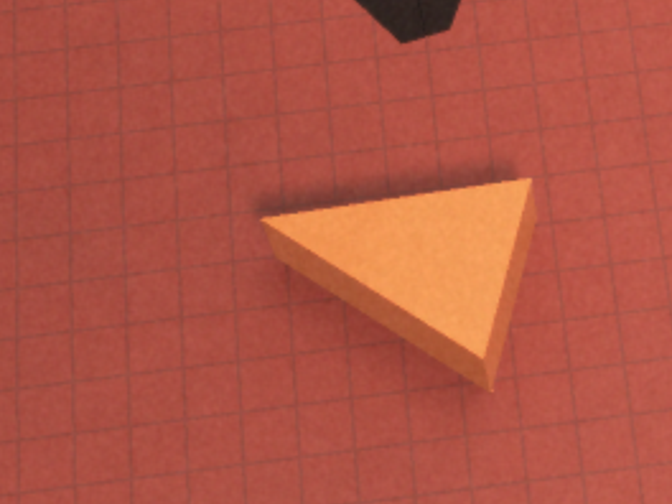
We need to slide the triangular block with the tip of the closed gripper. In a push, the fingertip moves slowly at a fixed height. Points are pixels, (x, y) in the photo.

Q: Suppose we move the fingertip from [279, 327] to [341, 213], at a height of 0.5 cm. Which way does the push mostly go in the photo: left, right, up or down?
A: up

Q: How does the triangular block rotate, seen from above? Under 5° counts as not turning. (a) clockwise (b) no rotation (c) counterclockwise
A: a
